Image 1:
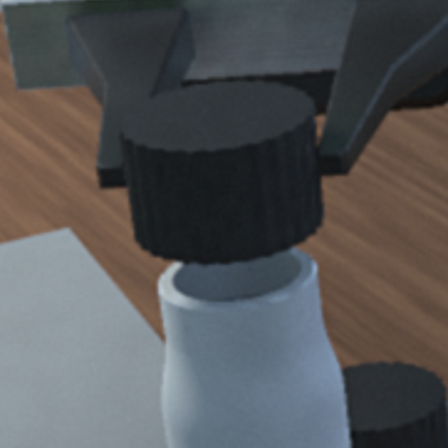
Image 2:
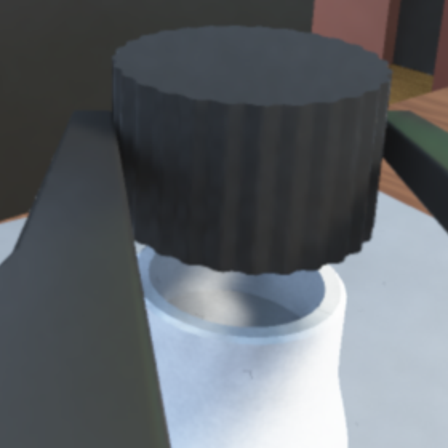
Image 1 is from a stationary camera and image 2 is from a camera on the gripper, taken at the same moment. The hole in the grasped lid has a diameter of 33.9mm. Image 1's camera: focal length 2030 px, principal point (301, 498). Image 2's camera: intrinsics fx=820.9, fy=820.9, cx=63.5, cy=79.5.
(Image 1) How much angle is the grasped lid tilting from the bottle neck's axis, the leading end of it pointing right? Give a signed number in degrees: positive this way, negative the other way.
-0.7

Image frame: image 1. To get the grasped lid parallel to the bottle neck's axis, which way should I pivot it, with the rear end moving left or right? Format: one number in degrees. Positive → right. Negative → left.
-0.7

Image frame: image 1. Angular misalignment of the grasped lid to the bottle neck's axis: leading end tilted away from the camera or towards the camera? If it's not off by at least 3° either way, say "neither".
neither

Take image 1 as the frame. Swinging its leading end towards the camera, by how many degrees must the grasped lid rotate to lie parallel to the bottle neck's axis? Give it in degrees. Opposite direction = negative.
+0.2

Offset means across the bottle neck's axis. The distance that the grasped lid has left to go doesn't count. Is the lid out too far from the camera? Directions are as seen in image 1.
No

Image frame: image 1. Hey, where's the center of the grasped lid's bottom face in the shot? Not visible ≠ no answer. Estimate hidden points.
(229, 225)

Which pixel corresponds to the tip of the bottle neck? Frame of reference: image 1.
(236, 273)

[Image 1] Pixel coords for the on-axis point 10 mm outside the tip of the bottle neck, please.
(230, 228)

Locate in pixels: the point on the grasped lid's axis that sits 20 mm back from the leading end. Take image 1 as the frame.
(218, 131)

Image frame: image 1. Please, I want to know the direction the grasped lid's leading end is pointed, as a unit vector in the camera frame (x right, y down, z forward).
[0.09, 0.86, 0.51]

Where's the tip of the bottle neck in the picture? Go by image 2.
(235, 275)

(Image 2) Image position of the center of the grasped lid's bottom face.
(238, 207)

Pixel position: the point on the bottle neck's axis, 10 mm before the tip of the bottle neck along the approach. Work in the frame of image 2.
(239, 217)

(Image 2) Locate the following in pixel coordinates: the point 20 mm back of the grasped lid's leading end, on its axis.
(246, 82)

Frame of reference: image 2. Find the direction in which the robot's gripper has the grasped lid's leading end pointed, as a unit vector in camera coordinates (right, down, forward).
[0.01, 0.95, 0.31]

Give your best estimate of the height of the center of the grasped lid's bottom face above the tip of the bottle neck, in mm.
11.2 mm

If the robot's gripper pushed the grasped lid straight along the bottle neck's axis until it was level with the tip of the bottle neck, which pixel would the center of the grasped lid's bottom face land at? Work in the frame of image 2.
(234, 271)

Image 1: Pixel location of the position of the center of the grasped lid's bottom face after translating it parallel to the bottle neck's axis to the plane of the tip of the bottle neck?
(235, 275)
